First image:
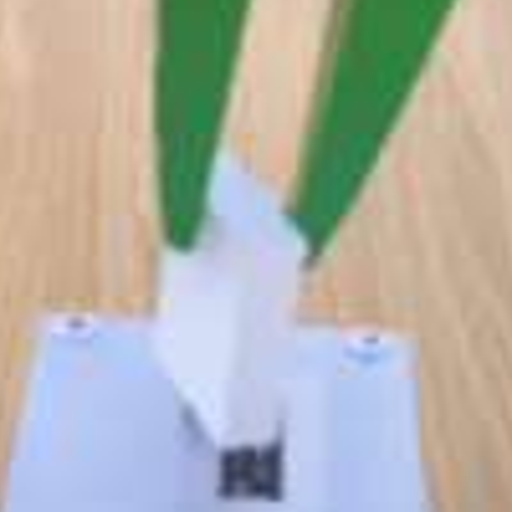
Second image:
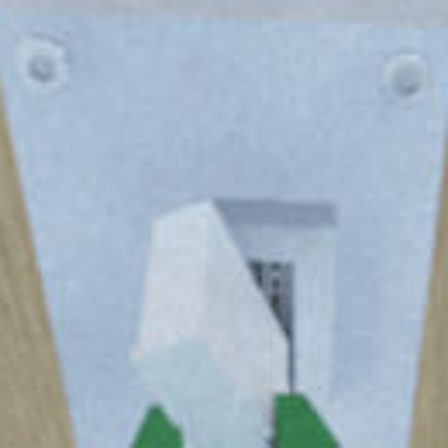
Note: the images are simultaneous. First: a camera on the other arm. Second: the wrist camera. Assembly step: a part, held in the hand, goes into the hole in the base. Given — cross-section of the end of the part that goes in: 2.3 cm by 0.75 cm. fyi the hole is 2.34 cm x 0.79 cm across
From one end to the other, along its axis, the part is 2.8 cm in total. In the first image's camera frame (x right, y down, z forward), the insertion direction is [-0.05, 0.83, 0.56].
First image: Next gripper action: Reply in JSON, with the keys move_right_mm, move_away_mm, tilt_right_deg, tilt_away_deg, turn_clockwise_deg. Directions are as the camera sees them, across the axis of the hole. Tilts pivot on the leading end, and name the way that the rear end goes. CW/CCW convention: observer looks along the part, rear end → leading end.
{"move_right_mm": 5.2, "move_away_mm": -8.6, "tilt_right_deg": -3, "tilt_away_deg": -1, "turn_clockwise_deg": 24}

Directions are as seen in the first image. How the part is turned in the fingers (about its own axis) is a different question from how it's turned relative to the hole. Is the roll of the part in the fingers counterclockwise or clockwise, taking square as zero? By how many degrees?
counterclockwise, 22°
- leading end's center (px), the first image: [213, 397]
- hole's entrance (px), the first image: [252, 443]
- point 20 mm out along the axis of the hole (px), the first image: [262, 303]
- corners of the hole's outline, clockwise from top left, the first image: [223, 390], [284, 393], [284, 501], [218, 497]
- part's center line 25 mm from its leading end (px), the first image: [232, 223]
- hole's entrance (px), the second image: [265, 336]
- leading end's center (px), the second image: [224, 283]
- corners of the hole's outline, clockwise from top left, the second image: [232, 260], [295, 262], [293, 403], [239, 401]
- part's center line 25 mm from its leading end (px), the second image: [219, 410]
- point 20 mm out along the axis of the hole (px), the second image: [259, 436]
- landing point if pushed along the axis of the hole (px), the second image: [224, 280]
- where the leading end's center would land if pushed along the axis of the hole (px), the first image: [213, 402]
